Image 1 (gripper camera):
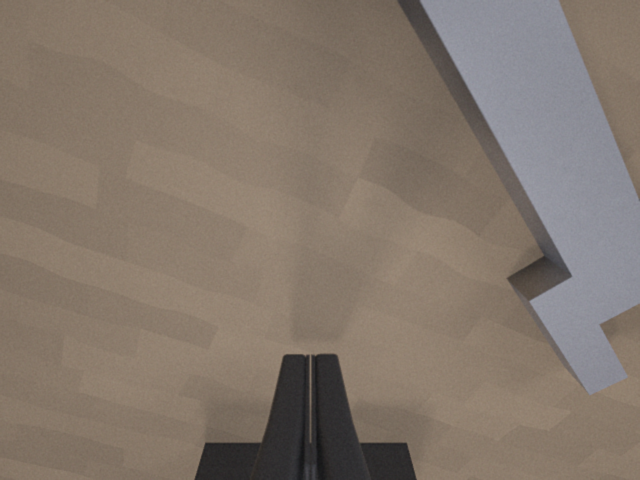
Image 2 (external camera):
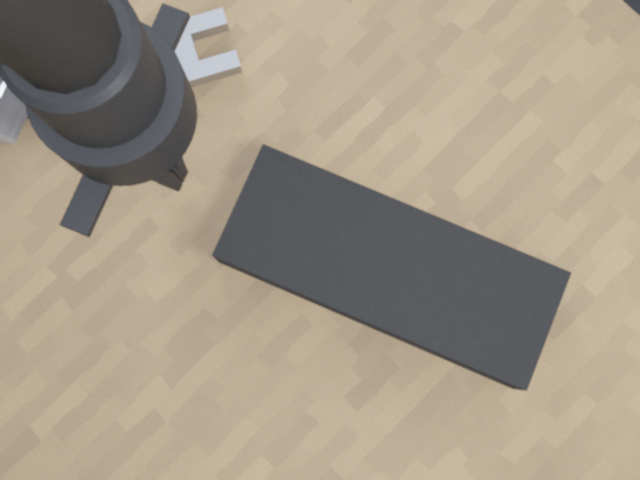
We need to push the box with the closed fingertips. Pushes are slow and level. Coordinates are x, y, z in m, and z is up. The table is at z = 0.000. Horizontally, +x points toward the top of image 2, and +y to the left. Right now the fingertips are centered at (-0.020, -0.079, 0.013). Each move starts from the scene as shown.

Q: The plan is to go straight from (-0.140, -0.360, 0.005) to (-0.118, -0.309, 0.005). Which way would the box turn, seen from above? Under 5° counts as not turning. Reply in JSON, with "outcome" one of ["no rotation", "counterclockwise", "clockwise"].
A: {"outcome": "no rotation"}

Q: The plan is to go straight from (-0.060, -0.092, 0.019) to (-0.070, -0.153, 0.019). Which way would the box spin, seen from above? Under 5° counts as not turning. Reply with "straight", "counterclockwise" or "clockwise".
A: straight

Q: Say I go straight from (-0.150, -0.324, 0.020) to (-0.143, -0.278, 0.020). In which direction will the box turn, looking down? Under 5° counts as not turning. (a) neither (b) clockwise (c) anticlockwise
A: b

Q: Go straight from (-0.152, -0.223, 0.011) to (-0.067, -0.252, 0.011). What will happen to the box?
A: It slides, and turns counterclockwise by about 30° (seen from above).

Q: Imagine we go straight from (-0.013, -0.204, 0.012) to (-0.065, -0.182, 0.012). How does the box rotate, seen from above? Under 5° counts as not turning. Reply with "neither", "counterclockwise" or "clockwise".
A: counterclockwise

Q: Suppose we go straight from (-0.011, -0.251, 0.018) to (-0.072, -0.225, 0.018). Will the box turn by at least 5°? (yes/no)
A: no

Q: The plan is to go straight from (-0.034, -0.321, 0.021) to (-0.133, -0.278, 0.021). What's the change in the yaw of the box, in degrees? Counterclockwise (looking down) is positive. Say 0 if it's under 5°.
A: -31

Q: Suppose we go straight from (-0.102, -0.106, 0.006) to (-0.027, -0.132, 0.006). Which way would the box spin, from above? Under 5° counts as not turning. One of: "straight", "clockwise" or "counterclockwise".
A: clockwise

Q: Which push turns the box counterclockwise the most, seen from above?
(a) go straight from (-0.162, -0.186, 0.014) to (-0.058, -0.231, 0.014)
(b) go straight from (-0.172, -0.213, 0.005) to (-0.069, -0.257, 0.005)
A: (b)

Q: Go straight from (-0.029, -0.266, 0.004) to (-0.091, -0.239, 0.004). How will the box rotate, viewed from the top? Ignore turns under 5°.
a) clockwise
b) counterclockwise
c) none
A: a
